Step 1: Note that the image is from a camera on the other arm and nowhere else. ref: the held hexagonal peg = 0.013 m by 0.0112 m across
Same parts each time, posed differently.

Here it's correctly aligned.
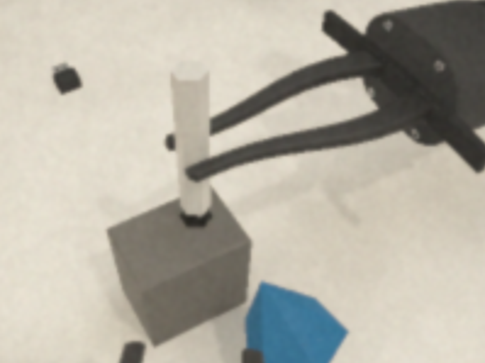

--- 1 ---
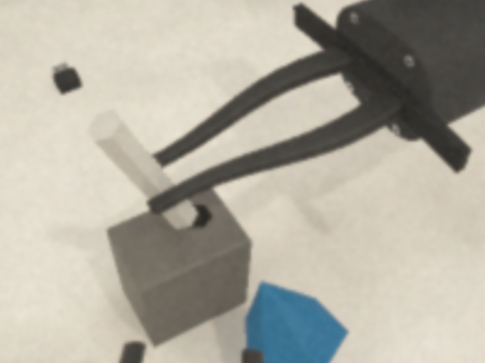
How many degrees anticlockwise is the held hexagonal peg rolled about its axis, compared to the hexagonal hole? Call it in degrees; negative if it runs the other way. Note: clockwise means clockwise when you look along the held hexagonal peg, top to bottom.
0.5

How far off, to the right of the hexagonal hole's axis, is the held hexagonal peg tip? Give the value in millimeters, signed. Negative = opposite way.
-5.5

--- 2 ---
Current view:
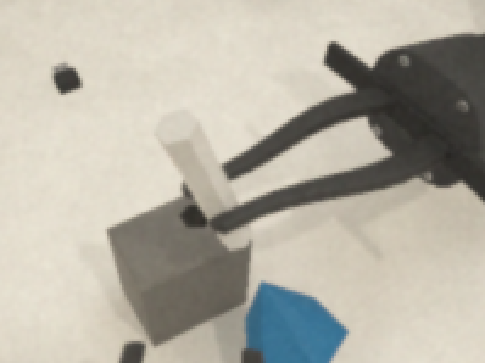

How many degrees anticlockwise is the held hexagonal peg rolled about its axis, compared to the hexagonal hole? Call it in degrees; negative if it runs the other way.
5.3

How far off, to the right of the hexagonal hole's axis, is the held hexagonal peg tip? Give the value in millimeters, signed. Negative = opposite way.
16.5

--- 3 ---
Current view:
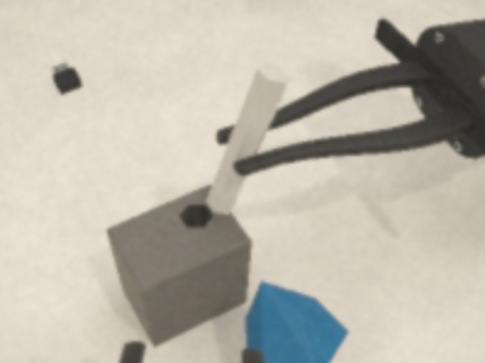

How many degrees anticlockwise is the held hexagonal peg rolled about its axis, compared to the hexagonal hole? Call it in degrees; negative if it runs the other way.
3.7

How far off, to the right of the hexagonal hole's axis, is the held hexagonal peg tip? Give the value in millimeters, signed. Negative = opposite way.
10.7

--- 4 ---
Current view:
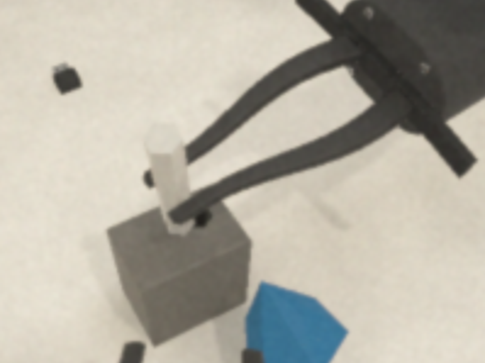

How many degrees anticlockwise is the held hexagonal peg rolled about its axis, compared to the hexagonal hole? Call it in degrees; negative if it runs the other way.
-3.8

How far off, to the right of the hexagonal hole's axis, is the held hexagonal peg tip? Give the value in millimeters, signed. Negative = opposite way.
-7.3

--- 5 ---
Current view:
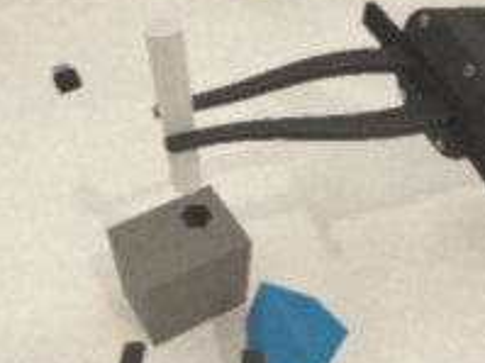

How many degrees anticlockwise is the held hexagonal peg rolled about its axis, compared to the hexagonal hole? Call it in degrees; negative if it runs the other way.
-10.8

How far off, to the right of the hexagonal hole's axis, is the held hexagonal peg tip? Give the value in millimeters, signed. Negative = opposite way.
-2.9

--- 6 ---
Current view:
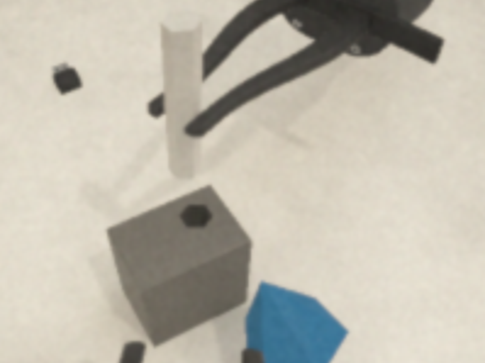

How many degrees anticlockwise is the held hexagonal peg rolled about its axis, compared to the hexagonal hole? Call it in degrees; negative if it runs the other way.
7.4

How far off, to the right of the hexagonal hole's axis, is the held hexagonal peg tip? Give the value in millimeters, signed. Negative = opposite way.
-3.5

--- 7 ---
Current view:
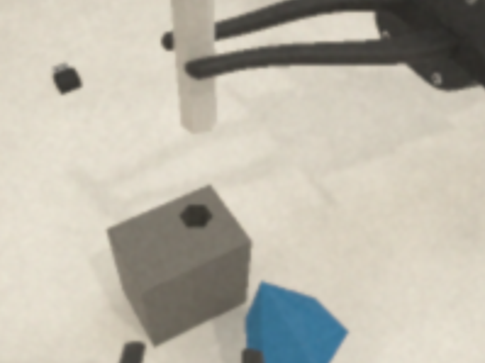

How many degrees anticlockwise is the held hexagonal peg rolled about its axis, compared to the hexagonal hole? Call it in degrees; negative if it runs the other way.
14.4

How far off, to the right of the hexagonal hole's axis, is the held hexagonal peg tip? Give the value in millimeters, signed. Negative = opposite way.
2.6
